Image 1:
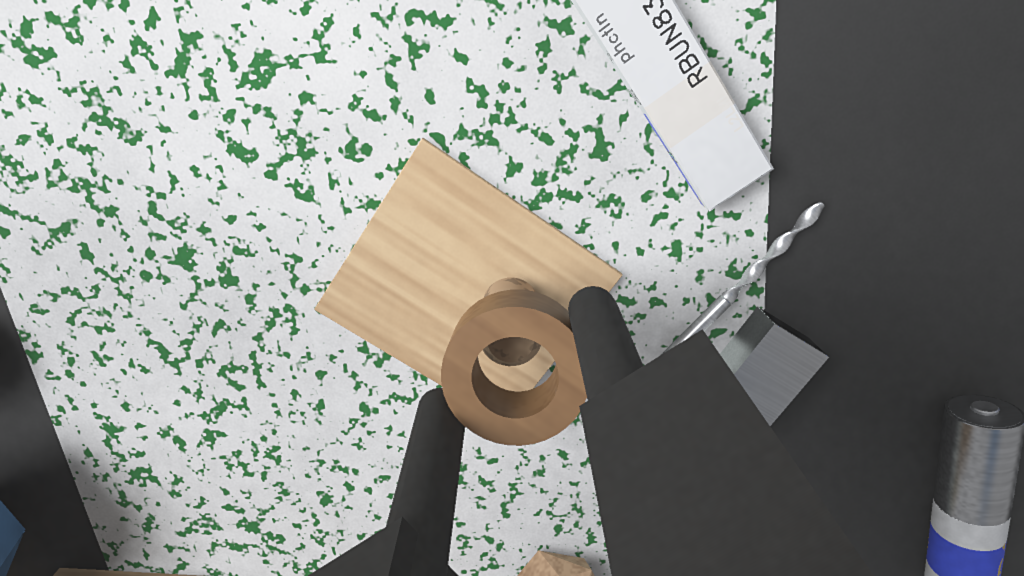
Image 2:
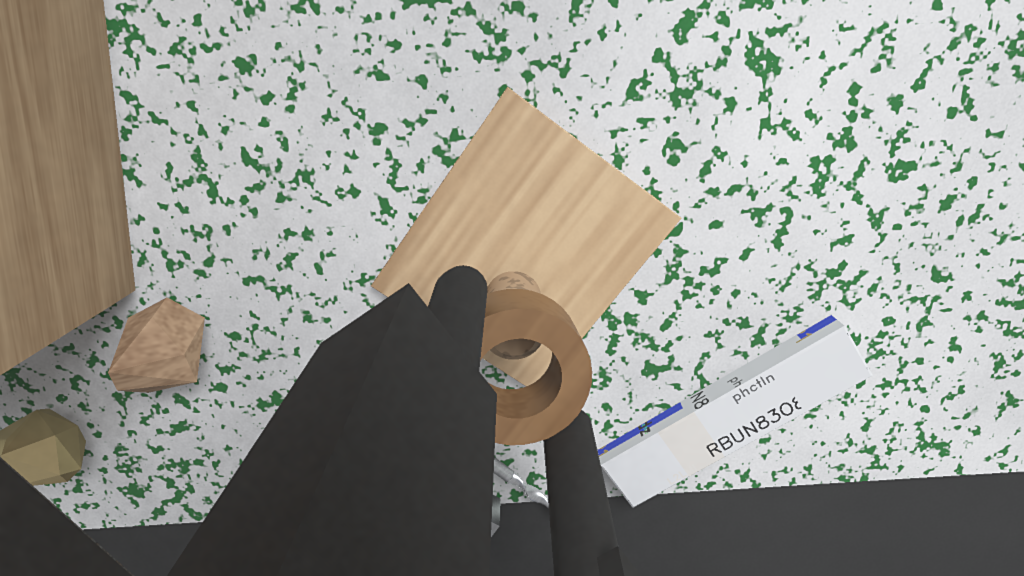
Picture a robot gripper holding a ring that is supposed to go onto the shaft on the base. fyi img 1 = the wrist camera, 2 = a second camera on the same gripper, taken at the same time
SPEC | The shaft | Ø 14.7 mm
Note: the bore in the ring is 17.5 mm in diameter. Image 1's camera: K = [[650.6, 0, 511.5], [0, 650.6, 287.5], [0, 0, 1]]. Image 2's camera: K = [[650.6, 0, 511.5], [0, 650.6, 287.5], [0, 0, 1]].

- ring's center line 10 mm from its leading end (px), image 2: (517, 372)
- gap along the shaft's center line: 0.7 cm
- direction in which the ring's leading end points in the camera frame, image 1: [0.05, -0.25, 0.97]
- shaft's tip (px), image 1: (510, 341)
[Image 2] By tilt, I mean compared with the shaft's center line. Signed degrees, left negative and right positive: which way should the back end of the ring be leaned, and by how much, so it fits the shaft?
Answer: -5°
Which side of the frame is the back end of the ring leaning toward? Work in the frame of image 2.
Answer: Right
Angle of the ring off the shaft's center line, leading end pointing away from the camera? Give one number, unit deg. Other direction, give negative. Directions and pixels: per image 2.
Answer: 3
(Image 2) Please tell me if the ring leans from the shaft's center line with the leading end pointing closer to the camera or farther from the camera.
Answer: farther
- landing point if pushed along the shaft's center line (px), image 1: (517, 342)
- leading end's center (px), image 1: (517, 354)
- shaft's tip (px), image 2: (513, 334)
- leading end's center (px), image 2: (512, 353)
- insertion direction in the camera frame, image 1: [0.00, -0.34, 0.94]
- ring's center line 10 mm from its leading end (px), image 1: (515, 371)
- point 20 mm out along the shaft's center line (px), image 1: (510, 382)
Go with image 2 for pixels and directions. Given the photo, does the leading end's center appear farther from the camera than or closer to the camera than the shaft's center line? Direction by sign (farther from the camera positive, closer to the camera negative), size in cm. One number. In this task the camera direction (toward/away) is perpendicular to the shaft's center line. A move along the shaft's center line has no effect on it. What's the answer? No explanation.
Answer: 0.1
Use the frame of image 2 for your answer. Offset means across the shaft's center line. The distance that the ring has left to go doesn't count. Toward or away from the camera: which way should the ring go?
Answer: Toward the camera
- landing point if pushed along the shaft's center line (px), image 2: (512, 340)
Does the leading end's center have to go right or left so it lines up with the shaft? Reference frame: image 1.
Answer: left
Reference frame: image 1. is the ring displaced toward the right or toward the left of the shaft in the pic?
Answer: toward the right
